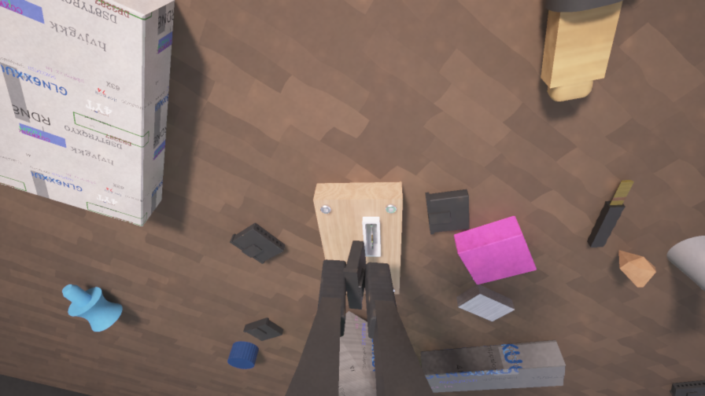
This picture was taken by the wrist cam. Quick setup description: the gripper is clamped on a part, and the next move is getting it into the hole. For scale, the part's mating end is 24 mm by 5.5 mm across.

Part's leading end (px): (360, 257)
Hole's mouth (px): (371, 240)
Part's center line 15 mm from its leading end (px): (354, 281)
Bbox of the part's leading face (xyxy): [352, 239, 367, 274]
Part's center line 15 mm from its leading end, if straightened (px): (358, 284)
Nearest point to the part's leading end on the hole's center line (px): (371, 258)
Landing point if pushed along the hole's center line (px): (361, 240)
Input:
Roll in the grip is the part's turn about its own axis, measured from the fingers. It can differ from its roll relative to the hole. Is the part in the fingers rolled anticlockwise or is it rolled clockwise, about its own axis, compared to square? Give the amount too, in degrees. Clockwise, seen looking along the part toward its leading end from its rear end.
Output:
11° anticlockwise
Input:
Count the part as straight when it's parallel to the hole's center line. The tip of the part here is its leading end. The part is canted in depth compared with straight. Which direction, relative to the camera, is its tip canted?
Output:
Away from the camera
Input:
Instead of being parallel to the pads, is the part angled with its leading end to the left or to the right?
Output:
Right
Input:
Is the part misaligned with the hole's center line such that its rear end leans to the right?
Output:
No
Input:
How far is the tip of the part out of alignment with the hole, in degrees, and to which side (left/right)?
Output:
7 degrees, right
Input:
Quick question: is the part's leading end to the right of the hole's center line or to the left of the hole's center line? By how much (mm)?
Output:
5.4 mm left
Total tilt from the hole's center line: 9°
